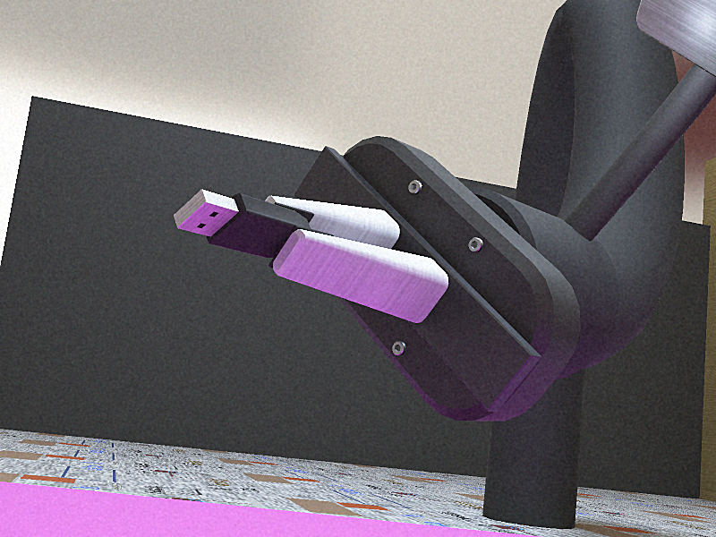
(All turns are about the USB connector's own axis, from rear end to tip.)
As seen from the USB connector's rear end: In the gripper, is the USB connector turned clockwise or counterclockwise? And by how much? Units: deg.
18° counterclockwise
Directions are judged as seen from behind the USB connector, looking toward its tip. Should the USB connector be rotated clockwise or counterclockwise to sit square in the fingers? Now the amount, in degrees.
18° clockwise
